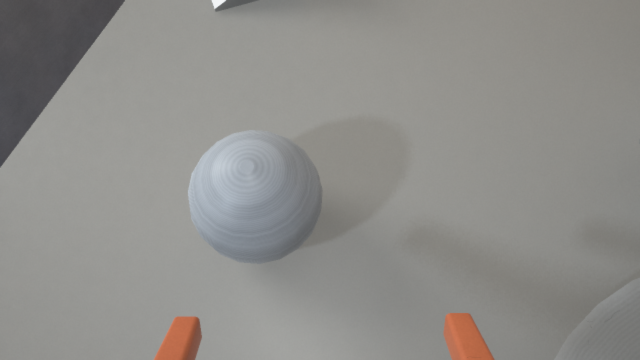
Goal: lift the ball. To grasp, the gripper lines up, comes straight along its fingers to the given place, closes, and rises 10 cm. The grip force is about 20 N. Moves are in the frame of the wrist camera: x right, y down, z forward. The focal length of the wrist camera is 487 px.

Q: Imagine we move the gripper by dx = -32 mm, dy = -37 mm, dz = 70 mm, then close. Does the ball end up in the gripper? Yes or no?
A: Yes

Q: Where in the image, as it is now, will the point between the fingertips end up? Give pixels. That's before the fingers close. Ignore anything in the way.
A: (256, 206)

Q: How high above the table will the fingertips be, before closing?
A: 40 mm
